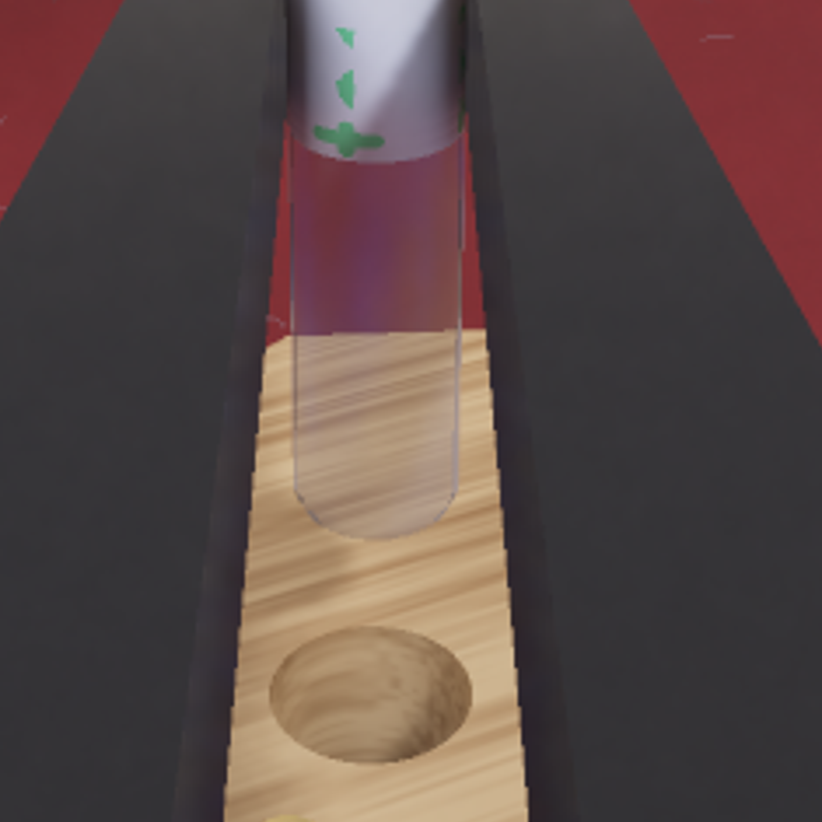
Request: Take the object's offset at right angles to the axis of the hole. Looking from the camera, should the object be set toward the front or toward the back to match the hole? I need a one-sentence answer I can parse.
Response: It should be set toward the front.
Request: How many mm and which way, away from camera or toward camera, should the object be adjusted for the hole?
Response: 3.2 mm toward the camera.
